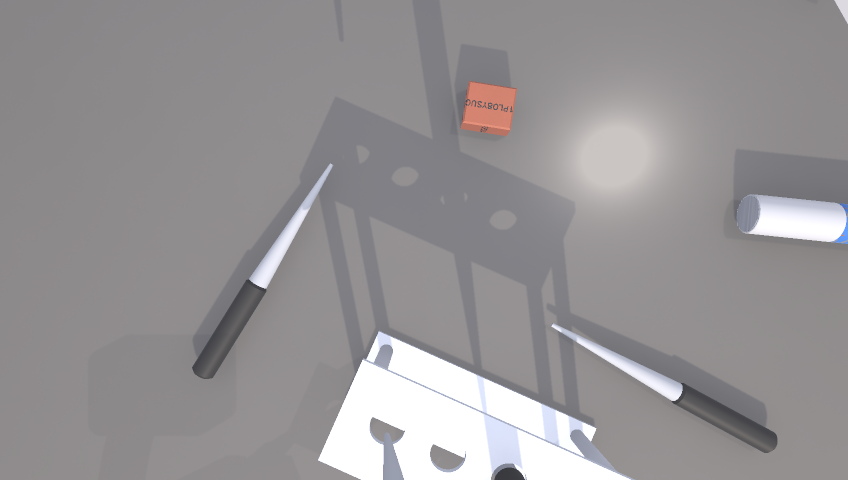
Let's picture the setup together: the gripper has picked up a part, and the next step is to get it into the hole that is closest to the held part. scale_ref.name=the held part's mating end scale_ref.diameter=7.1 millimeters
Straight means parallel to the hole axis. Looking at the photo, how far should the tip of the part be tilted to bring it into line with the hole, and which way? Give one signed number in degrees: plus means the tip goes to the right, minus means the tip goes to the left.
7°
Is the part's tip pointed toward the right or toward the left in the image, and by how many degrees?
Toward the left, 7°
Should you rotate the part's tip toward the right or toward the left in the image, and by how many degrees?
Toward the right, 7°
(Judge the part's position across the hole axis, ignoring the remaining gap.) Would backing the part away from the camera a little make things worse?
No
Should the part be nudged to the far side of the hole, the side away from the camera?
Yes
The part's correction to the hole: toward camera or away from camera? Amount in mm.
Away from camera, 5 mm.
